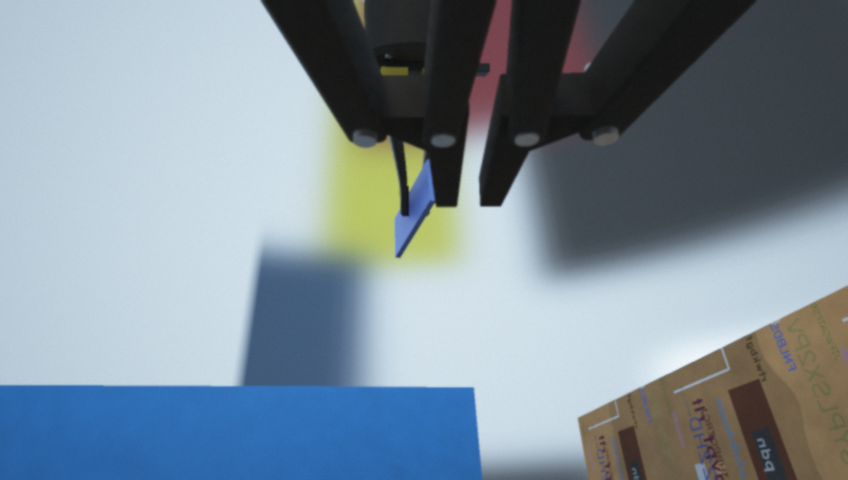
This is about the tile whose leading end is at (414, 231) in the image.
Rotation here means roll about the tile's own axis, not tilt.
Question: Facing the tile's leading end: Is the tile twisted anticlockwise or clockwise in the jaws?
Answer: clockwise
